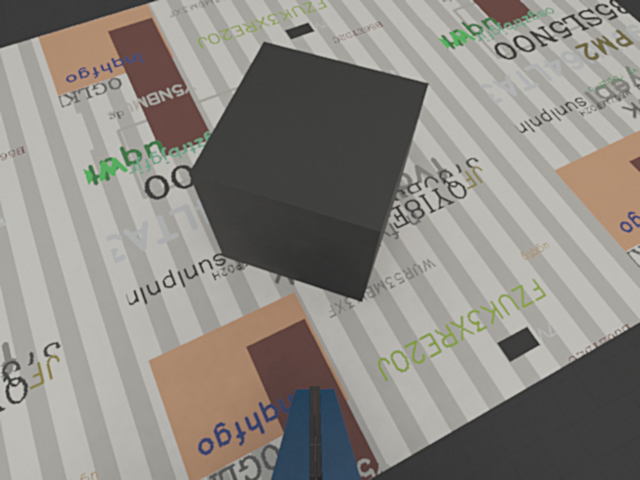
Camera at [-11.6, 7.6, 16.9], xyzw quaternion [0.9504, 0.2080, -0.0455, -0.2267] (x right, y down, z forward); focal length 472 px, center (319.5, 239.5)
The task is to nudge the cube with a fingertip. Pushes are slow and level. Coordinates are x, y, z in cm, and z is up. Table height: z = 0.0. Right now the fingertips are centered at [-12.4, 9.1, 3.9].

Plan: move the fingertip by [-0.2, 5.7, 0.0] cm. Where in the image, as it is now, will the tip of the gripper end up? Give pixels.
[385, 229]

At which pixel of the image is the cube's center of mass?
[315, 179]

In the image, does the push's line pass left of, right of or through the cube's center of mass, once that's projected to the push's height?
Right of it

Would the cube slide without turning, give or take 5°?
No.

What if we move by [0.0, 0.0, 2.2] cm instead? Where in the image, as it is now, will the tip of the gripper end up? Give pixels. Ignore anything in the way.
[314, 392]

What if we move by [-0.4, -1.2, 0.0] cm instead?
[282, 443]

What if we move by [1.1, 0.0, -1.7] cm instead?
[350, 430]

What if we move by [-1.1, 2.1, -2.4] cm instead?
[311, 339]
